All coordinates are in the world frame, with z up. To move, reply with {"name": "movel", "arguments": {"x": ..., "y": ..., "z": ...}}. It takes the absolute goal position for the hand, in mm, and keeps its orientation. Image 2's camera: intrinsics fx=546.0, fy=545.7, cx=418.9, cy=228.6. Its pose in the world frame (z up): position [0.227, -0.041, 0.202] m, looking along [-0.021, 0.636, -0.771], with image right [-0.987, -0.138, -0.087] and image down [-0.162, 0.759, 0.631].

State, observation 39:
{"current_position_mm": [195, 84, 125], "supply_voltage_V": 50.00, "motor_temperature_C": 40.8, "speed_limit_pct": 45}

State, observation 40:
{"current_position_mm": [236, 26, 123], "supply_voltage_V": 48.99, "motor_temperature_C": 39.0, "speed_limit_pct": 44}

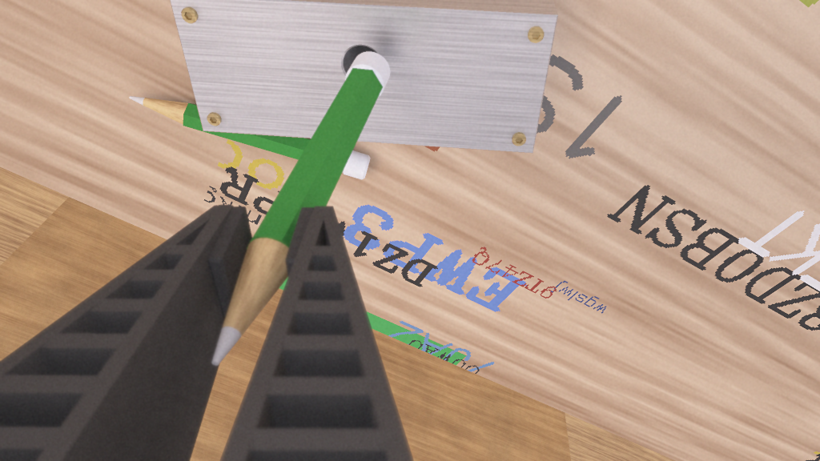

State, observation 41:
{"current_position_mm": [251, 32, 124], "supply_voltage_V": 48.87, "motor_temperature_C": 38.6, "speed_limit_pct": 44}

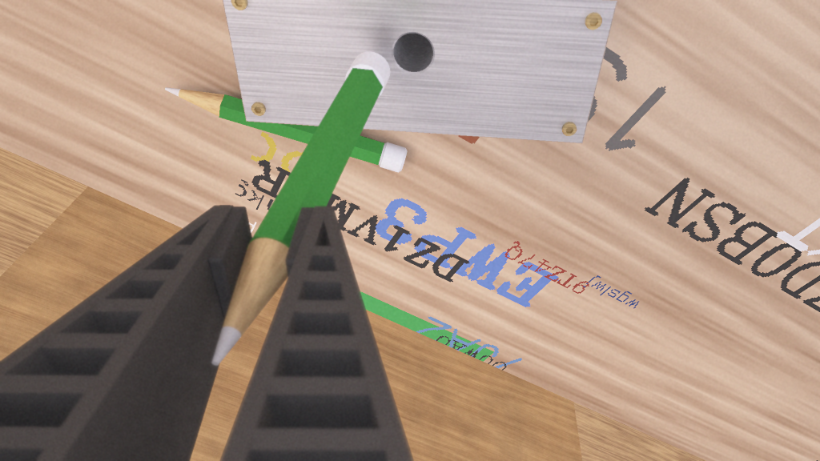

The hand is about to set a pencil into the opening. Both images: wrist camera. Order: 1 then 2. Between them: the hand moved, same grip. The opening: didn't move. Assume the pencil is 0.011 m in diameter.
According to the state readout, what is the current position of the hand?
[251, 32, 124]
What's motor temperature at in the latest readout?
38.6 C
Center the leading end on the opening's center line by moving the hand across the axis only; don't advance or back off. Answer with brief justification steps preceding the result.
Now at [251, 32, 124]
Move by [-11, -1, 0]
x: 251 - 11 = 240
y: 32 - 1 = 31
z: 124 + 0 = 124
So: {"name": "movel", "arguments": {"x": 240, "y": 31, "z": 124}}
